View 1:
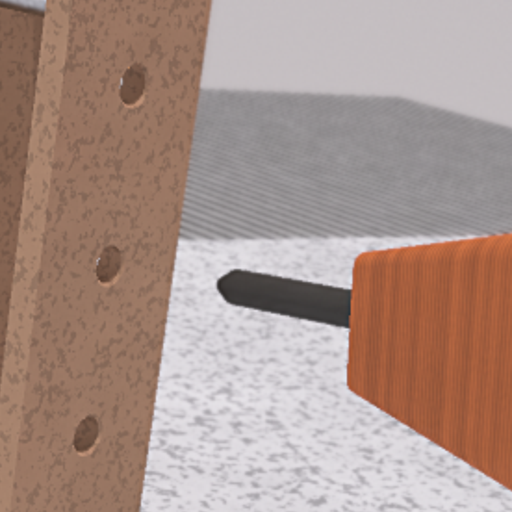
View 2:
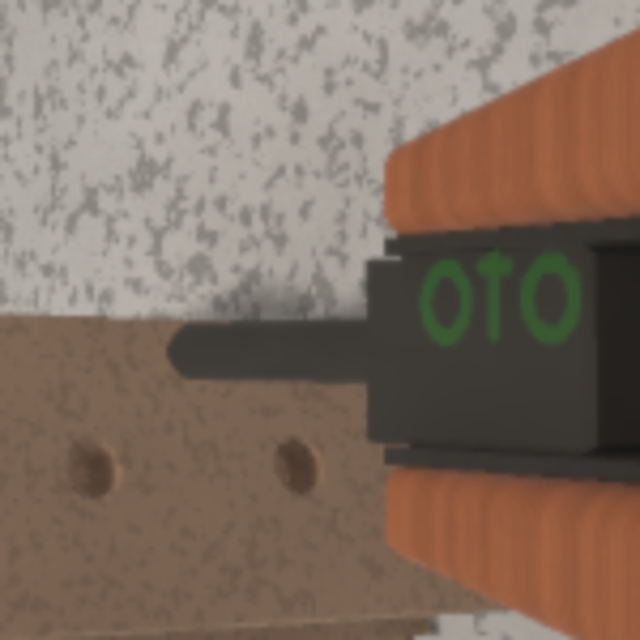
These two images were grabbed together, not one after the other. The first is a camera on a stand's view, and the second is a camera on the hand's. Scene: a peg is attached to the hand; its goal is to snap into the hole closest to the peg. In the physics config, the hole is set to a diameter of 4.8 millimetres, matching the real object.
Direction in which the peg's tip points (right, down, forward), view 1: [-0.61, -0.17, 0.78]

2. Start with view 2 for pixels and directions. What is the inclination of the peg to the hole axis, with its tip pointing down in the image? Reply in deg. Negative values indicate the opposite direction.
-11

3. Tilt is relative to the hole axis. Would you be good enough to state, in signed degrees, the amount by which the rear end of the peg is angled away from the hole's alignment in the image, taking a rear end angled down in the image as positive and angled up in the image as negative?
+11°
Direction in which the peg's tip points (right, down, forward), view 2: [-0.36, 0.01, 0.93]

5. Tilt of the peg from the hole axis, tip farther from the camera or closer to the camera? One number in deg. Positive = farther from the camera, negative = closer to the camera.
12
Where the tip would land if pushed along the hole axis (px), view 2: (82, 388)
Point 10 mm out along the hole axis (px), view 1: (172, 284)
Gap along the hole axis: 12.4 mm
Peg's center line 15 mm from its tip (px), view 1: (301, 299)
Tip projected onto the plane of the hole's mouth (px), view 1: (145, 260)

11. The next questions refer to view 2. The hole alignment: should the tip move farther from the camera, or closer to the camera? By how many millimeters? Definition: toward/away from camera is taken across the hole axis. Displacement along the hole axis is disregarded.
1.8 mm closer

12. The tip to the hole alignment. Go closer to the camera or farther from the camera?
Closer
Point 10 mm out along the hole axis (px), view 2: (170, 443)
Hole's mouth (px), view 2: (93, 468)
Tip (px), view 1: (221, 284)
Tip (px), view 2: (176, 351)

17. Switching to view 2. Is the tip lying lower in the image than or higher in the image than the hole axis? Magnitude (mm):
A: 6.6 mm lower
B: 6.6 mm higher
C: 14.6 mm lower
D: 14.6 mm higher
B
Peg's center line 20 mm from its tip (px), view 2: (330, 350)
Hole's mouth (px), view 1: (110, 265)
